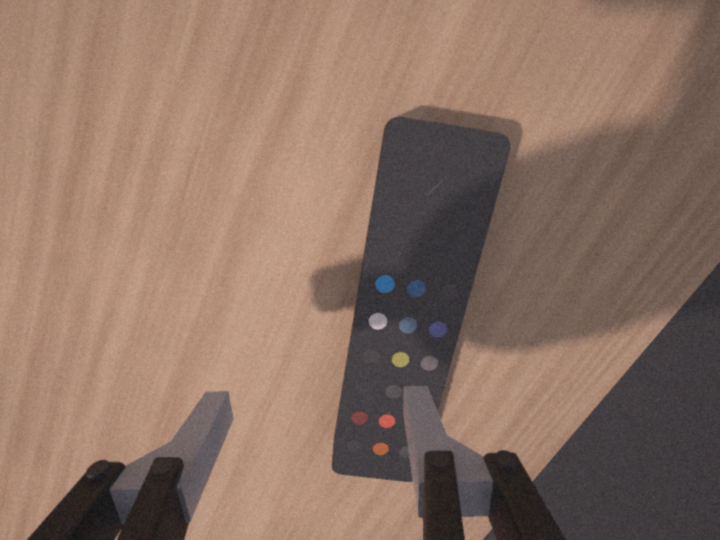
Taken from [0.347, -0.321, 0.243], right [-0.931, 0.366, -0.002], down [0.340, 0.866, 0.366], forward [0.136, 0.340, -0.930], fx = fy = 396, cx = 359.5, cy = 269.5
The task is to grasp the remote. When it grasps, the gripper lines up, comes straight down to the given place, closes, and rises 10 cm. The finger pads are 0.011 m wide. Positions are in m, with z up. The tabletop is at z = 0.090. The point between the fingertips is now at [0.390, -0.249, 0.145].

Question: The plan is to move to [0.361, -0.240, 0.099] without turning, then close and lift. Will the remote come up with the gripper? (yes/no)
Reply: yes
